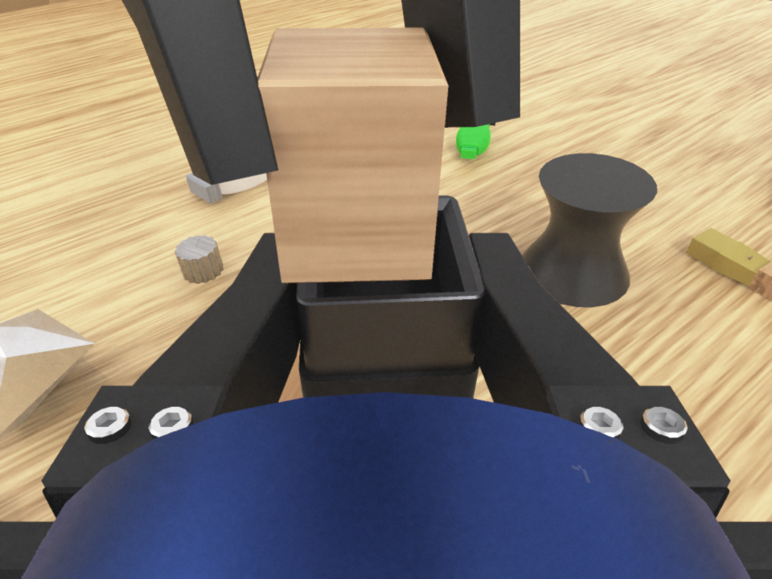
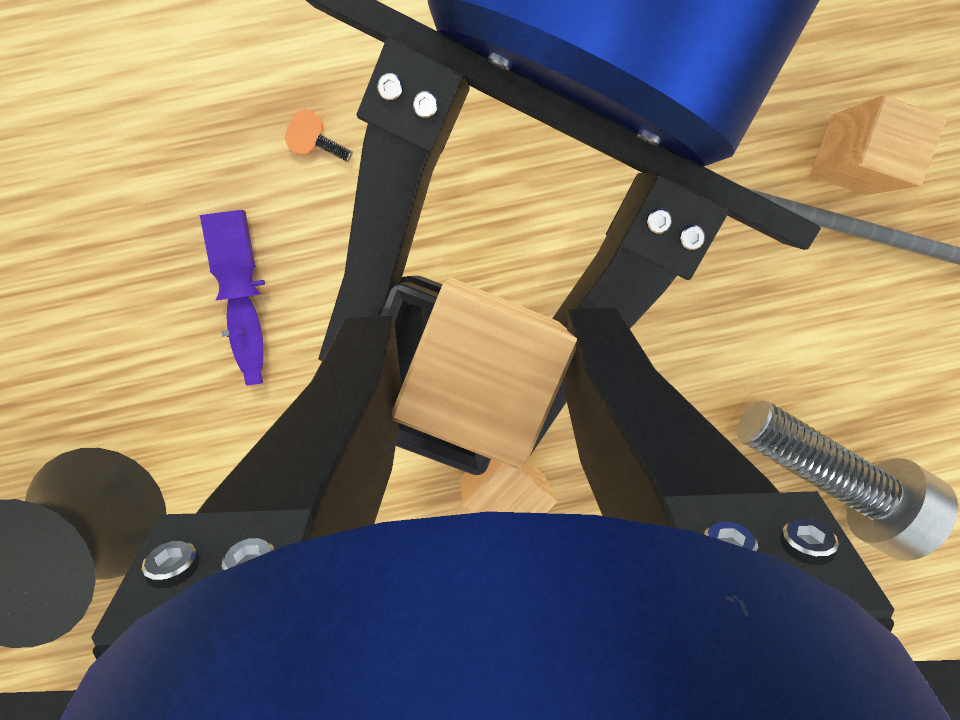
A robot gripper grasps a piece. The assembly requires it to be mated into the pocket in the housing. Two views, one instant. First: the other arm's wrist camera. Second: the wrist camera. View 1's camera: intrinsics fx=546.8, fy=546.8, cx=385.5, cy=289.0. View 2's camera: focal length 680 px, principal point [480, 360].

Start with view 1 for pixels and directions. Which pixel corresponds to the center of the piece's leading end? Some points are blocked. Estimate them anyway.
[356, 240]
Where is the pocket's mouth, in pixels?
[386, 242]
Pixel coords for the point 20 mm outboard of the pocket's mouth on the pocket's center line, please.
[387, 157]
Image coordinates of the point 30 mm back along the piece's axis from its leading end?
[351, 77]
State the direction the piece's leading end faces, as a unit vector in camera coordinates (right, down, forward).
[-0.01, 0.76, 0.64]
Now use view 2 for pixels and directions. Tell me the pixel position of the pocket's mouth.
[438, 381]
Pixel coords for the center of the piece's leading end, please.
[482, 352]
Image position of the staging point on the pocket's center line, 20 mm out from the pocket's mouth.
[434, 397]
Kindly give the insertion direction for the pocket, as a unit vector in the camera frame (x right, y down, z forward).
[-0.02, -0.13, 0.99]
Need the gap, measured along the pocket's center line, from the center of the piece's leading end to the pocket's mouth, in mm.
9 mm
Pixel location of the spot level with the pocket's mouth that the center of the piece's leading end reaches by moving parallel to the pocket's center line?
[481, 347]
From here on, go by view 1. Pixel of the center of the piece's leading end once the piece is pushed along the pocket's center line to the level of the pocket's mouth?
[357, 277]
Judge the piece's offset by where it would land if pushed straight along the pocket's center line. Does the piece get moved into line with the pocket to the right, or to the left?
right
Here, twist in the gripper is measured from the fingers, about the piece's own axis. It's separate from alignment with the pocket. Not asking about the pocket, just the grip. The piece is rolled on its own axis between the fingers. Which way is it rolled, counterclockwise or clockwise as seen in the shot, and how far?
Clockwise, 24°
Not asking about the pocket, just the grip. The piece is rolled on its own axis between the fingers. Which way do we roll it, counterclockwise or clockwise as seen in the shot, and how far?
Counterclockwise, 24°
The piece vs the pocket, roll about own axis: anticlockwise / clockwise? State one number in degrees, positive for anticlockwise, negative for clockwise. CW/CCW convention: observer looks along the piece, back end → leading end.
-1
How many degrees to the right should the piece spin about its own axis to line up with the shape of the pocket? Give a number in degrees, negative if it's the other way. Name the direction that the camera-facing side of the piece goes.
1
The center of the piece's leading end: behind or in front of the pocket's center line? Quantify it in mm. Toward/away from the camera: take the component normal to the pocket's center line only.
in front, 11 mm
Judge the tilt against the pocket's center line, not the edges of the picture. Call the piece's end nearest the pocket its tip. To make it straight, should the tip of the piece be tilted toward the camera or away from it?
The tip should be tilted 2° away from the camera.
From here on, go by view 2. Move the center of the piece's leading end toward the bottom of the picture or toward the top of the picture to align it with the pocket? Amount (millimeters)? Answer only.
down, 8 mm
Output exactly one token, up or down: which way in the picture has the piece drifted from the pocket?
up
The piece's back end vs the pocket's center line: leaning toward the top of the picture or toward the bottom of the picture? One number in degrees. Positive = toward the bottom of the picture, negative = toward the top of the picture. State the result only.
1
